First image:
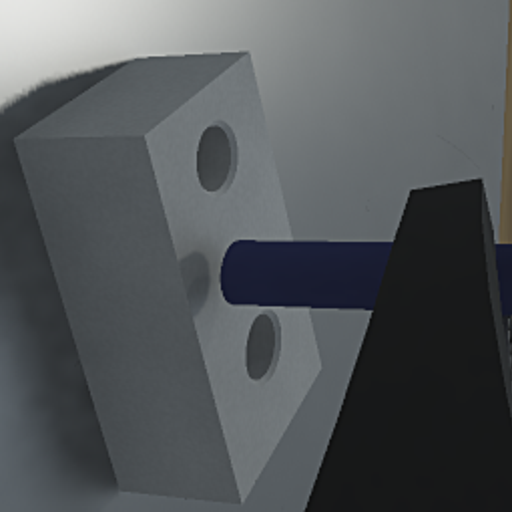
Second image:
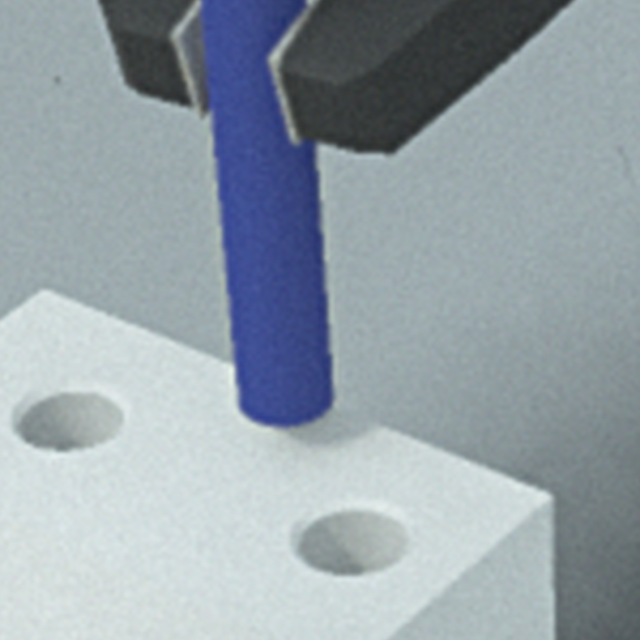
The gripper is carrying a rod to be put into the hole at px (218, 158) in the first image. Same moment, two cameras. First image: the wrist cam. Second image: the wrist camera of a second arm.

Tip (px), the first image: (236, 272)
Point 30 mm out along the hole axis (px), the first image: (415, 155)
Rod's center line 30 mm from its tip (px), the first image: (444, 277)
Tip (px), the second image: (285, 399)
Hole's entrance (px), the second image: (353, 536)
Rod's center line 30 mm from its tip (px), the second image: (260, 89)
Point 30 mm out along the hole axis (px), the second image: (332, 227)
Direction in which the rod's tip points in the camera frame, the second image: [0.06, 0.73, 0.68]
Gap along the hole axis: 4.2 mm
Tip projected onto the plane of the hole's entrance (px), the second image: (289, 438)
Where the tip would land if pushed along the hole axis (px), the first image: (210, 271)
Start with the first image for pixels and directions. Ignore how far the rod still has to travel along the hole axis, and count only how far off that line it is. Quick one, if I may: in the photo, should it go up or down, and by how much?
Up, 15.2 mm
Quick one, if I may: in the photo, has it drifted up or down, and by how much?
Down, 15.2 mm
